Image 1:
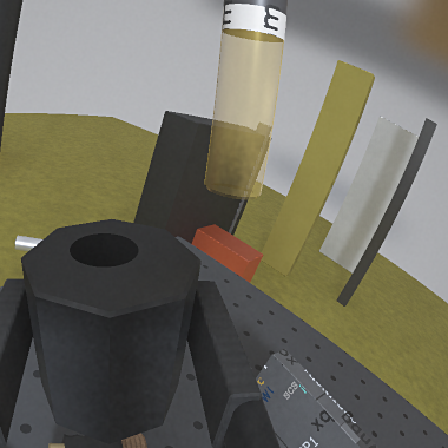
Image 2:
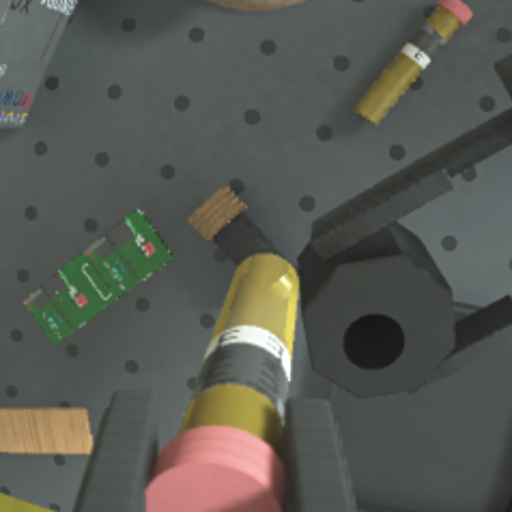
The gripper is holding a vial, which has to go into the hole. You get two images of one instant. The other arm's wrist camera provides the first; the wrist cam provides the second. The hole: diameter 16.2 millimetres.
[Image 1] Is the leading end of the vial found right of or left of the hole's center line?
Right
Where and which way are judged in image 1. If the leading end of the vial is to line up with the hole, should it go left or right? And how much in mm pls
Left, 29.9 mm
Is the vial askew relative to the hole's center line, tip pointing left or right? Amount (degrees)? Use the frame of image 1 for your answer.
Left, 1°
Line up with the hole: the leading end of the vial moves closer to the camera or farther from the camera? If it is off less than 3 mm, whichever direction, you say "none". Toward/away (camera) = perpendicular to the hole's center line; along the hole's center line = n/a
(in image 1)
Closer
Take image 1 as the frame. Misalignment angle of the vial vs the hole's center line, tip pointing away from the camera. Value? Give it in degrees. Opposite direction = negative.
-3
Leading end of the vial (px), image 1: [232, 191]
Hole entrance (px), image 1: [104, 248]
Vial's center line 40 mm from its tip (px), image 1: [252, 36]
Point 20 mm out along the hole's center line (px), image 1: [104, 166]
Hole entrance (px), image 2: [374, 342]
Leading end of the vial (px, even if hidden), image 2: [266, 282]
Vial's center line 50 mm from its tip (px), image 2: [240, 393]
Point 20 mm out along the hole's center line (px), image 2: [384, 380]
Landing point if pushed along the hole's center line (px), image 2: [267, 265]
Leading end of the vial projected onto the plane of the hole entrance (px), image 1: [225, 231]
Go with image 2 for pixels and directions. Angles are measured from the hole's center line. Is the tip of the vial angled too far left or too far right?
Too far right
